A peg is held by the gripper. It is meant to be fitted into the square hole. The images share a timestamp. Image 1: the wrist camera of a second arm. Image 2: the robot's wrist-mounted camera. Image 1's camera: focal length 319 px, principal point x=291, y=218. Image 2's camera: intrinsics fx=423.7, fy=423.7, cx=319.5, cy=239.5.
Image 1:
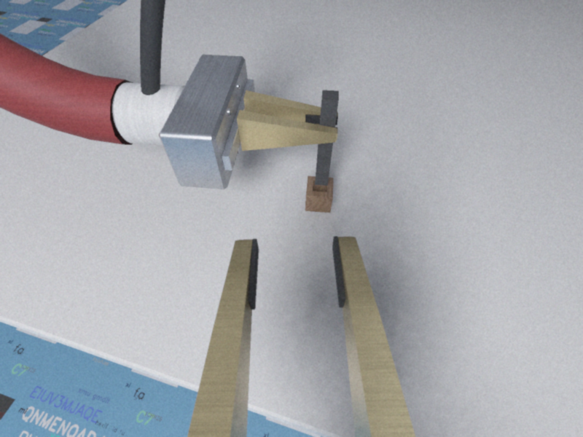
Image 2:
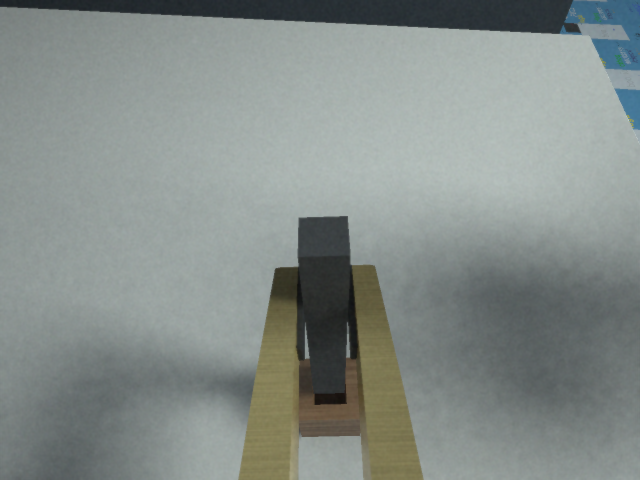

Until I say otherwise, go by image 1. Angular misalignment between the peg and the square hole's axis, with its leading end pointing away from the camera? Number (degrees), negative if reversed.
0
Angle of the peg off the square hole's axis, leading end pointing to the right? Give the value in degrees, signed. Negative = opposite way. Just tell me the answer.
0
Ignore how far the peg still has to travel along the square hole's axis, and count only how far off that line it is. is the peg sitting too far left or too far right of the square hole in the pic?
too far right
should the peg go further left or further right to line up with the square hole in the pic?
further left
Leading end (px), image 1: x=321, y=180
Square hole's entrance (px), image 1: x=320, y=186
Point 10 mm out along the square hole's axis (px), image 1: x=320, y=179
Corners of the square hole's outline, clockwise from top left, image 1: x=313, y=180, x=327, y=181, x=326, y=192, x=312, y=191
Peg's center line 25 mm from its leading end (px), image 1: x=323, y=161
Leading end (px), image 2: x=328, y=378
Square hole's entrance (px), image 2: x=329, y=387
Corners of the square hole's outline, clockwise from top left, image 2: x=312, y=371, x=345, y=370, x=346, y=404, x=312, y=404
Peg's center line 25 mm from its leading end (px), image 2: x=327, y=352
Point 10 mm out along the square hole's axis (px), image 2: x=328, y=378
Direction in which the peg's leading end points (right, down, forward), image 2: [0.03, 0.63, 0.78]
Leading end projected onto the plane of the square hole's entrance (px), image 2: x=329, y=385
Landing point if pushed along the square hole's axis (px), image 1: x=320, y=186
